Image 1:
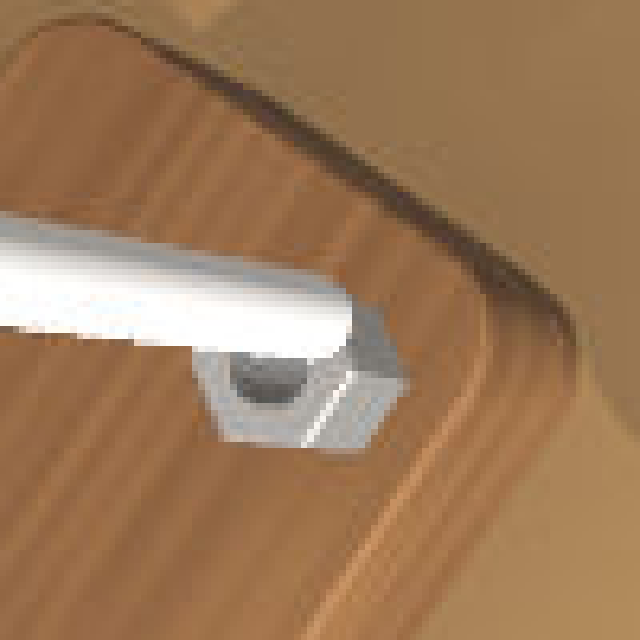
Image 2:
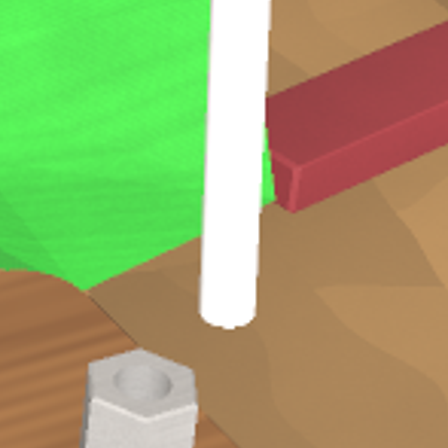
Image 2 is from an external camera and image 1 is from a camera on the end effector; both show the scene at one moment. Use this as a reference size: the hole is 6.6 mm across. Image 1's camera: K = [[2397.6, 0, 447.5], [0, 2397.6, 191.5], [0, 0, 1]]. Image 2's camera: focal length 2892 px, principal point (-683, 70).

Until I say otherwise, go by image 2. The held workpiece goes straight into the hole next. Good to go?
No. Swing the held workpiece's back end 4° right, pivoting on its tip. Move the held workpiece 8.2 mm left. Then slide it straight in.
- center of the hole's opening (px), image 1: (270, 364)
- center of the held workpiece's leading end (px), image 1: (312, 317)
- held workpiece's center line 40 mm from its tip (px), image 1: (19, 272)
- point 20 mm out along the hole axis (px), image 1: (165, 345)
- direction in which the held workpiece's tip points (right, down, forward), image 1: [0.35, 0.11, 0.93]
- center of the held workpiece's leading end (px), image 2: (226, 311)
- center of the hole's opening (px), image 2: (142, 382)
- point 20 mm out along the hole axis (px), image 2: (159, 244)
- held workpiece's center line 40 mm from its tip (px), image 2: (240, 9)
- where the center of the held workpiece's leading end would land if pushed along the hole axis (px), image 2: (215, 393)
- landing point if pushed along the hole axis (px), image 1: (366, 330)
